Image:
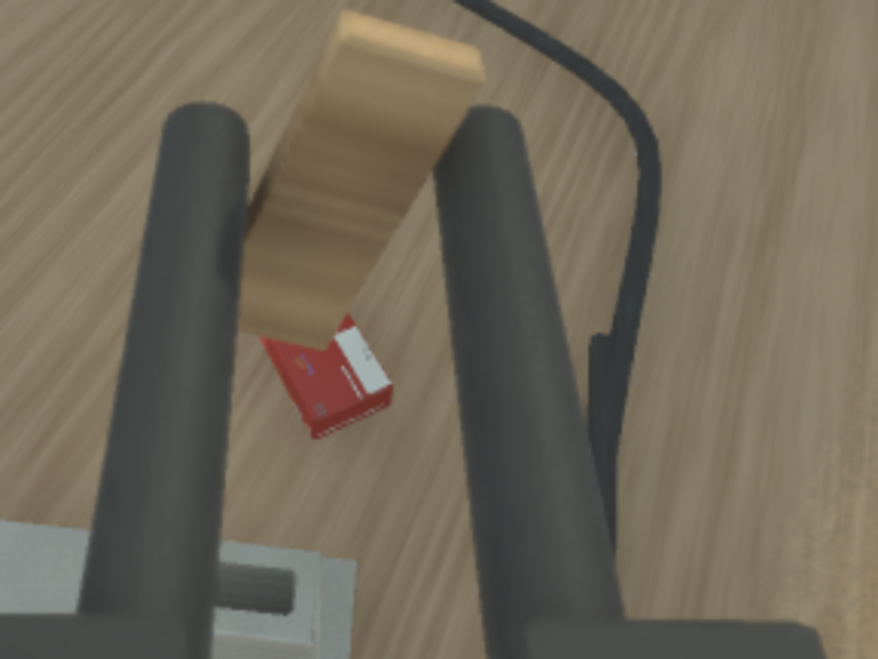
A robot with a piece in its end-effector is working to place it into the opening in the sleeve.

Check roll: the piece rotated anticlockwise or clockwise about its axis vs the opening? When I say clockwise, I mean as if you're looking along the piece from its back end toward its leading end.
Anticlockwise
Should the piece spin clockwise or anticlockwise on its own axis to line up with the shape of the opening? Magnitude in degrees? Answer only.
6° clockwise
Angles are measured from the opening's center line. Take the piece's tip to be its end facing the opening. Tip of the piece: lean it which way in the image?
Right
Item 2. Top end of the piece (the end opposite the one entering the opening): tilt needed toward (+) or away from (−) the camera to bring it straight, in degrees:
-3°
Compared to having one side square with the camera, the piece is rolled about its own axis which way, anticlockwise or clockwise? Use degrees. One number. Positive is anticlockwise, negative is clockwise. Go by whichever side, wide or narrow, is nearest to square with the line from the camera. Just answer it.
21
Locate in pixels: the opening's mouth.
[240, 586]
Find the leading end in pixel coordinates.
[265, 322]
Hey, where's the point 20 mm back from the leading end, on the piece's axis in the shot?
[320, 219]
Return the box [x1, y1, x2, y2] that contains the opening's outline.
[181, 558, 298, 616]
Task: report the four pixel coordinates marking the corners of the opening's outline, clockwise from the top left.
[190, 558], [298, 570], [292, 616], [181, 603]
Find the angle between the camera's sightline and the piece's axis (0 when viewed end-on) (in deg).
39
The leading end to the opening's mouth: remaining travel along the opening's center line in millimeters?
63.5 mm
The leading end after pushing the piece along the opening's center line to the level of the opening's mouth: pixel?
[270, 587]
